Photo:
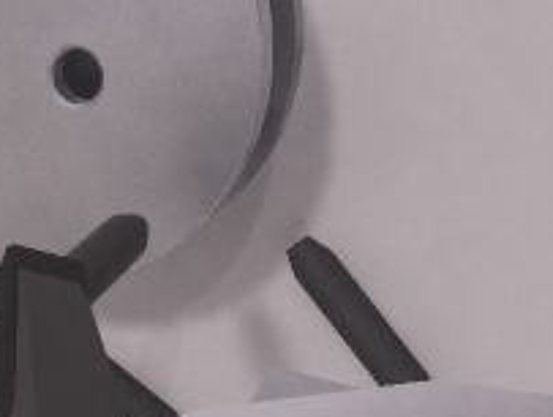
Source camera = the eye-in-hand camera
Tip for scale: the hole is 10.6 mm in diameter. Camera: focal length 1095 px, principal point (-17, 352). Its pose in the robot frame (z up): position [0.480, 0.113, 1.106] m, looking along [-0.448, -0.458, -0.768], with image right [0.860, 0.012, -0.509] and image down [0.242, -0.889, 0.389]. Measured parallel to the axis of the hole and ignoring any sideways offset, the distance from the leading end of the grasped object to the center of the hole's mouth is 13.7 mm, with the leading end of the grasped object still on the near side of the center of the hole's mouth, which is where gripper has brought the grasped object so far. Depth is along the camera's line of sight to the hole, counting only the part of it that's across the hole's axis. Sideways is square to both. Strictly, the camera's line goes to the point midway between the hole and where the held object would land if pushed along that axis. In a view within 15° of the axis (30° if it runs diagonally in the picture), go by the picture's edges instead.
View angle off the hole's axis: 29 deg

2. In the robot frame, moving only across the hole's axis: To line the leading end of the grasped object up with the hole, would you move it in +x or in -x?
-x
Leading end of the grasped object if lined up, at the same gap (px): (41, 92)

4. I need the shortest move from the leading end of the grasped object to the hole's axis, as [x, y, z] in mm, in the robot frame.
[-20.3, 22.1, 0.0]

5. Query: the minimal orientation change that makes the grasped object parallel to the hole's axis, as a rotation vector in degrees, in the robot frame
[-1, -3, 0]
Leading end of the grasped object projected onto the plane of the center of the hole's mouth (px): (163, 206)
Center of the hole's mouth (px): (74, 77)
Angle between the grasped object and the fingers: 28 deg
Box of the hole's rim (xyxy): [50, 49, 99, 105]
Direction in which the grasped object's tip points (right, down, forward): [0.47, -0.42, 0.78]

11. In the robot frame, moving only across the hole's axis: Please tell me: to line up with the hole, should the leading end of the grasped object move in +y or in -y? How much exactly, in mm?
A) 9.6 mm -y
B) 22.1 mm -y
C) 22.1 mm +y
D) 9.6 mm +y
C

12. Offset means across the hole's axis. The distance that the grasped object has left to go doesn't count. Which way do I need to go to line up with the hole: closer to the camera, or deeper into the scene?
Deeper into the scene.

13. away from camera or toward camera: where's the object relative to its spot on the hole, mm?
toward camera, 3.2 mm
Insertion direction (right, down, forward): [0.51, -0.39, 0.77]
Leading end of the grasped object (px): (134, 228)

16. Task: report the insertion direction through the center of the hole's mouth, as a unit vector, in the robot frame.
[0.00, 0.00, -1.00]
